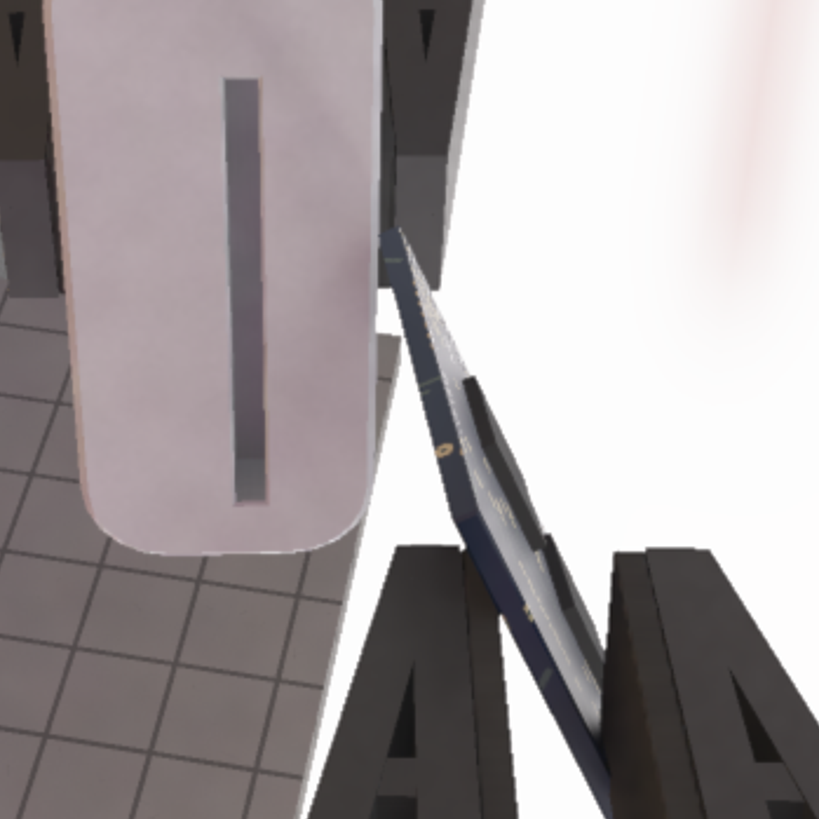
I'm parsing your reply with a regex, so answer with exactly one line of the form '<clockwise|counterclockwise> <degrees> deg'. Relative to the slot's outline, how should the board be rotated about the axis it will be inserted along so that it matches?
clockwise 24 deg
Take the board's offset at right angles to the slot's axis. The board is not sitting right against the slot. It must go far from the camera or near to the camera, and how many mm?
Near to the camera, by 9.5 mm.
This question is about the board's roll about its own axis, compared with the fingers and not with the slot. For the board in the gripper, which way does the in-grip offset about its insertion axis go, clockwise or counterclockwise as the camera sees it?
counterclockwise
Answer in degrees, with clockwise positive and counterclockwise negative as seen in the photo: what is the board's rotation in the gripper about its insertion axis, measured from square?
-24°
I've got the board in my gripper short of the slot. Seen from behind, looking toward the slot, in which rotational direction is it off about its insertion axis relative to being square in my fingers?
Counter-clockwise
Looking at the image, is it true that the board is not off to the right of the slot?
No
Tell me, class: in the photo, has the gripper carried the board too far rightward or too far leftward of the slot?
It has carried it too far rightward.
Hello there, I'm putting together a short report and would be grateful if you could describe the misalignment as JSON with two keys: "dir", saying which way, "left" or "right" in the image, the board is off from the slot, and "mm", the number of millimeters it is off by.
{"dir": "right", "mm": 16.0}
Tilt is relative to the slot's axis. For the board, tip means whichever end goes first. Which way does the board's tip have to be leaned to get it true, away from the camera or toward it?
Toward
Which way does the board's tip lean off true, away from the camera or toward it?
Away
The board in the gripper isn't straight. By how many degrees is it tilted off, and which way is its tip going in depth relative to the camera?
3°, tip away from the camera
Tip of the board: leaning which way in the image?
Left
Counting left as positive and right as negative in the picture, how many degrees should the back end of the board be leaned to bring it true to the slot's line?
3°
